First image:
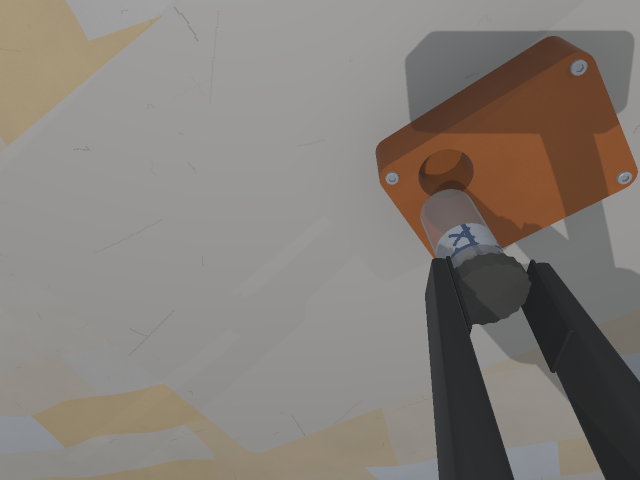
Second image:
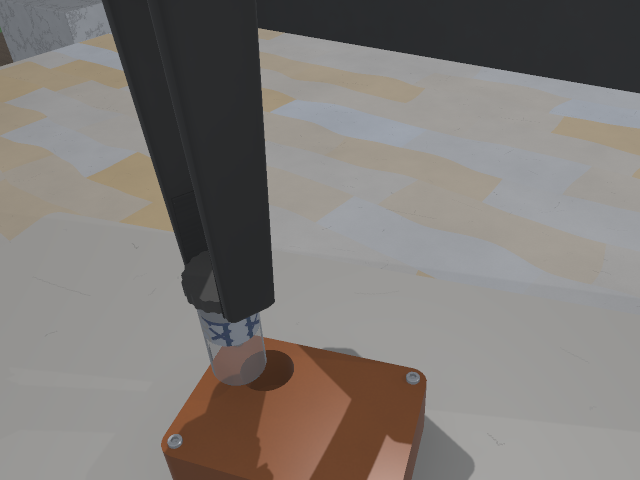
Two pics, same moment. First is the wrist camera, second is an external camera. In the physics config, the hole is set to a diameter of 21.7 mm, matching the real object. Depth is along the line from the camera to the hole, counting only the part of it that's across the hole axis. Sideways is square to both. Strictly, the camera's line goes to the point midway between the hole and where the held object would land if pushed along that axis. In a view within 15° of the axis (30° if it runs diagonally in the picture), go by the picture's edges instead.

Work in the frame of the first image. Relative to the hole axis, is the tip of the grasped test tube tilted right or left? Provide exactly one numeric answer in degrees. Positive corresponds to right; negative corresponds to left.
-5
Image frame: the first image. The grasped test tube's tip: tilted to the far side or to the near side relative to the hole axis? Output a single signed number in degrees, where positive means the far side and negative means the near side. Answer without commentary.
-5
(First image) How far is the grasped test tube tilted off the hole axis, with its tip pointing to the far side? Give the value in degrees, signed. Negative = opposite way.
-5
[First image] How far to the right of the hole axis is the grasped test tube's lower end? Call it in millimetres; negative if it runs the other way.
-4.9
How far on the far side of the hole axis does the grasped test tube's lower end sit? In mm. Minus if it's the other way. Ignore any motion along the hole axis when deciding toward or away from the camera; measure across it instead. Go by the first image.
9.5
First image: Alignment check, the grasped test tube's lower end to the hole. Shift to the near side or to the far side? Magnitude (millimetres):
9.5 mm to the near side
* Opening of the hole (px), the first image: (445, 174)
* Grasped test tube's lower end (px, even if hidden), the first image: (445, 210)
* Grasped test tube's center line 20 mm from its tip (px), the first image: (461, 240)
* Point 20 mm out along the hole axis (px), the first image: (455, 199)
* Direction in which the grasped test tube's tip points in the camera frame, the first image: [-0.07, -0.59, 0.80]
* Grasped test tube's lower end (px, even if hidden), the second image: (239, 364)
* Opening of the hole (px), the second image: (267, 369)
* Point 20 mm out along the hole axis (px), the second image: (261, 333)
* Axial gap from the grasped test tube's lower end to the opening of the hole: 10.2 mm
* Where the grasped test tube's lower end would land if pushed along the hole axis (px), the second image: (243, 382)
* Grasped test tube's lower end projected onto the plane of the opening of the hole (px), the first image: (441, 198)
